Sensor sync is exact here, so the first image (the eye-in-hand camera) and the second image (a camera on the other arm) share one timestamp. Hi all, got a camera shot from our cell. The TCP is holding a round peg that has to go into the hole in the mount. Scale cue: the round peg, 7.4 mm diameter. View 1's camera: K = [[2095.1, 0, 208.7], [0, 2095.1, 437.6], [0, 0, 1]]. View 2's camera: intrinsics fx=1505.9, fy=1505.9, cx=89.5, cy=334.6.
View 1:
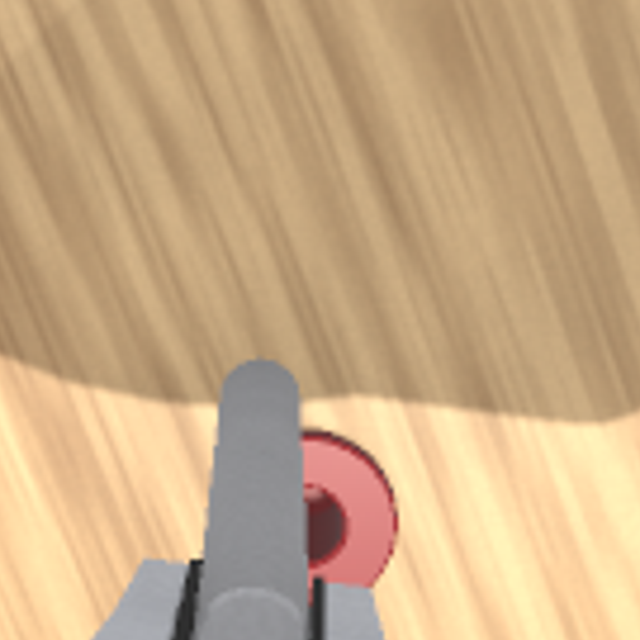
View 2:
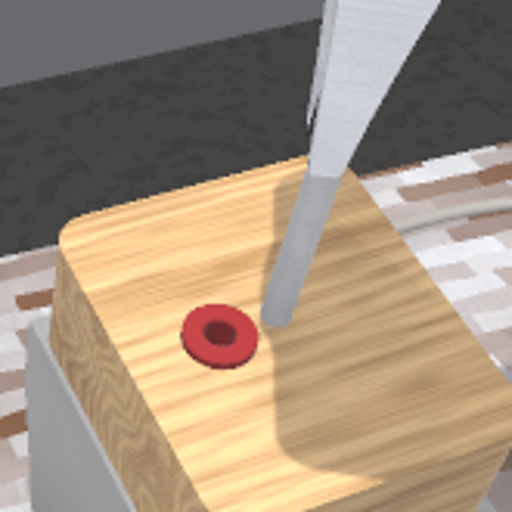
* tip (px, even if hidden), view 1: (259, 396)
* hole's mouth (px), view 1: (303, 526)
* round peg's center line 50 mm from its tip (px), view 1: (254, 565)
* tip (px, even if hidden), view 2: (275, 315)
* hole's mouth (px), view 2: (220, 332)
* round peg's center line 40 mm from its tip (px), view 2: (314, 199)
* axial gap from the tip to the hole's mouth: 1.2 mm
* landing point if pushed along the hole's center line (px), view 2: (274, 319)
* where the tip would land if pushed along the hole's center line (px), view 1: (260, 393)

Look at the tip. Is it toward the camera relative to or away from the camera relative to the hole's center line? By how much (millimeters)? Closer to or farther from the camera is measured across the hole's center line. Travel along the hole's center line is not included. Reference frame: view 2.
away, 7.9 mm

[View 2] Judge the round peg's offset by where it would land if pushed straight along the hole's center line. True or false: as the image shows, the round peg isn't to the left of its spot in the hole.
True

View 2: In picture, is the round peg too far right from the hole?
Yes

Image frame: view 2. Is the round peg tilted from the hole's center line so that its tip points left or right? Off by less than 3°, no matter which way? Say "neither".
neither

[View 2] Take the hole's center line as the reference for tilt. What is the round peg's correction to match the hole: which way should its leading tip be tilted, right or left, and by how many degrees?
Right, 2 degrees
